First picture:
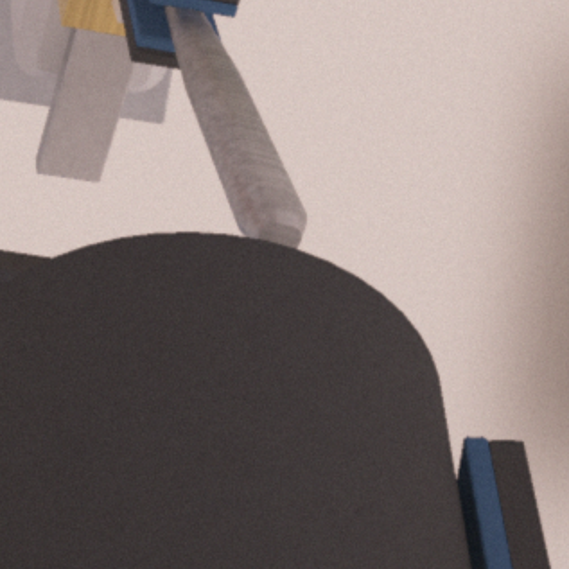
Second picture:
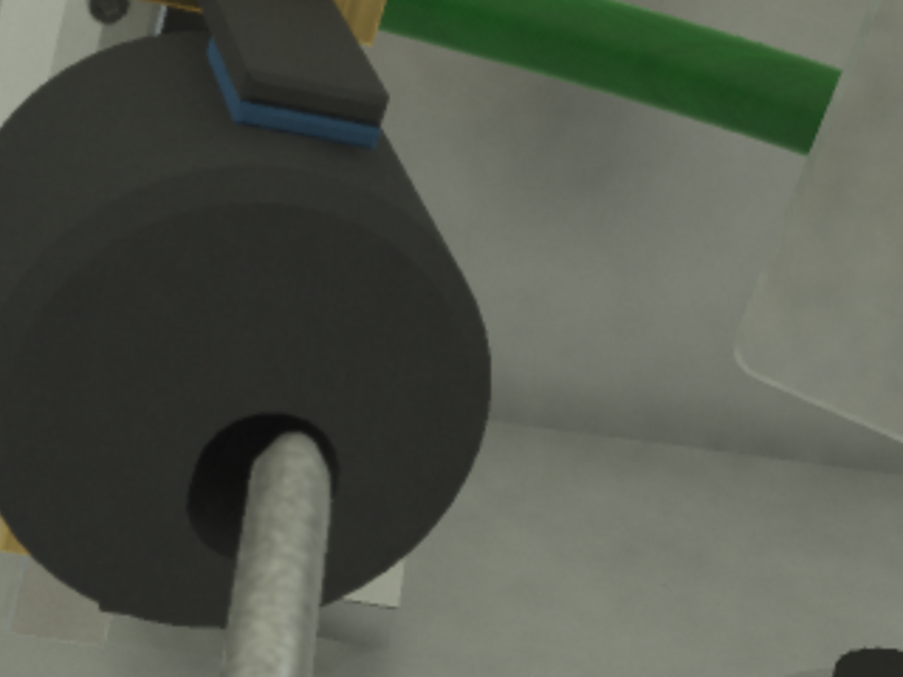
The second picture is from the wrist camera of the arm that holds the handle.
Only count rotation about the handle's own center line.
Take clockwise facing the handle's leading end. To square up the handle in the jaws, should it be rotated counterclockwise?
yes
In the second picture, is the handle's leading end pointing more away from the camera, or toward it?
away
